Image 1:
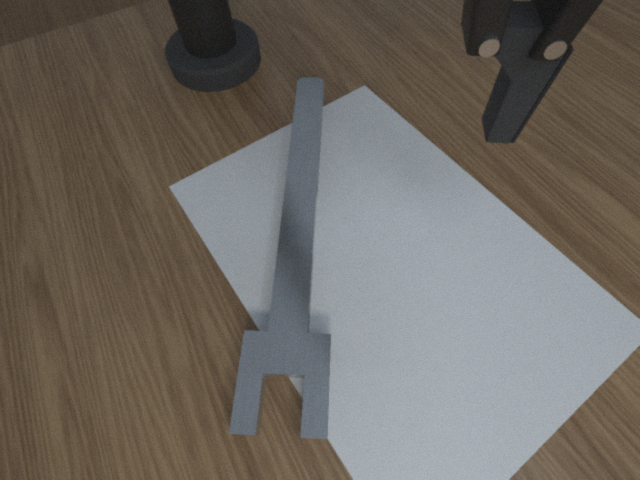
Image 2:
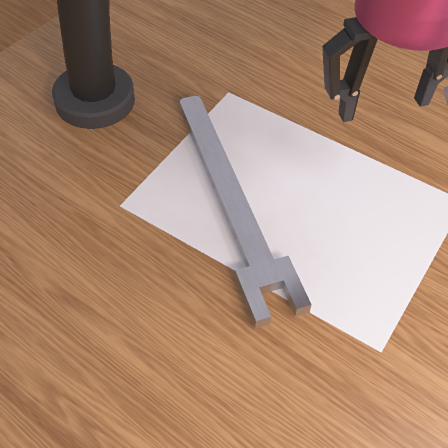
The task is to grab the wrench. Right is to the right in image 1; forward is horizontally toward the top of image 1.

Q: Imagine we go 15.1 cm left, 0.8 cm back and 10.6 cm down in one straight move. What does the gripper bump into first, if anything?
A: Nothing
